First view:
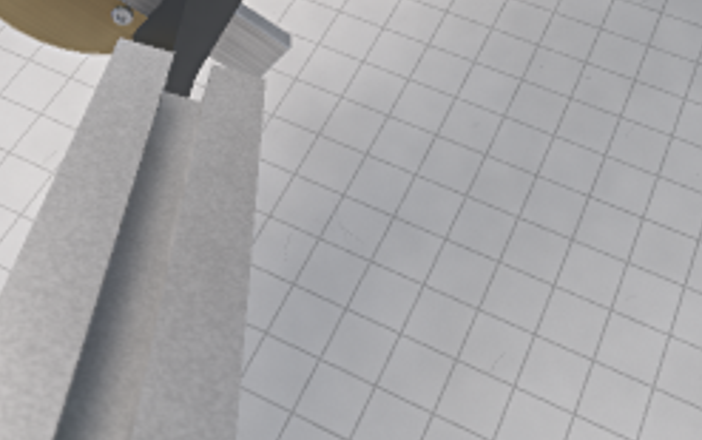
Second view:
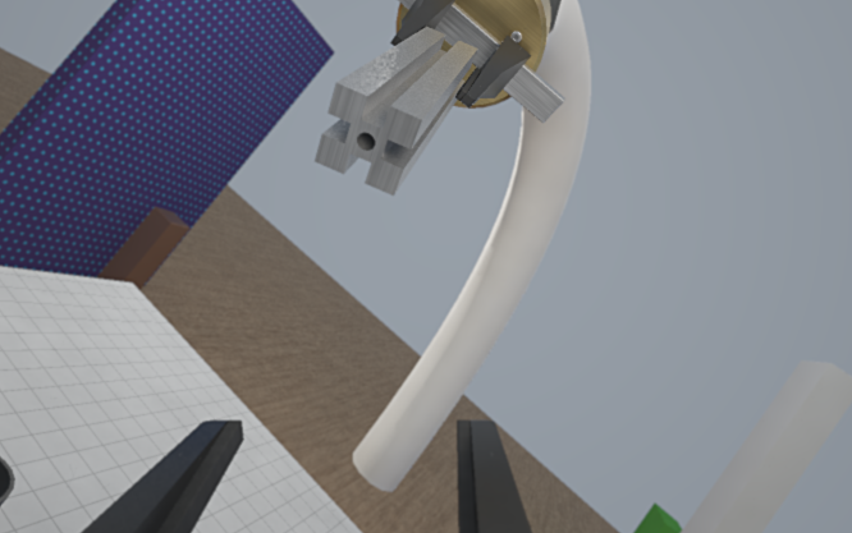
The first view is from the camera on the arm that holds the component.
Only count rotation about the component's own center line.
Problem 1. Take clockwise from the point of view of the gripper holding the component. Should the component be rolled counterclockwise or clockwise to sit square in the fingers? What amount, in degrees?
Counterclockwise, 17°
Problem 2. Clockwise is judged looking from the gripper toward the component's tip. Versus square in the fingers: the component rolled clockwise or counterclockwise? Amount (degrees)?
Clockwise, 17°
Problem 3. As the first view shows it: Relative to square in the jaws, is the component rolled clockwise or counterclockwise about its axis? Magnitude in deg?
Clockwise, 17°
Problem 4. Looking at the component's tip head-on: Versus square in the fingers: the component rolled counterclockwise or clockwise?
Counterclockwise
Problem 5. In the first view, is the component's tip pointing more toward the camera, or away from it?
Away
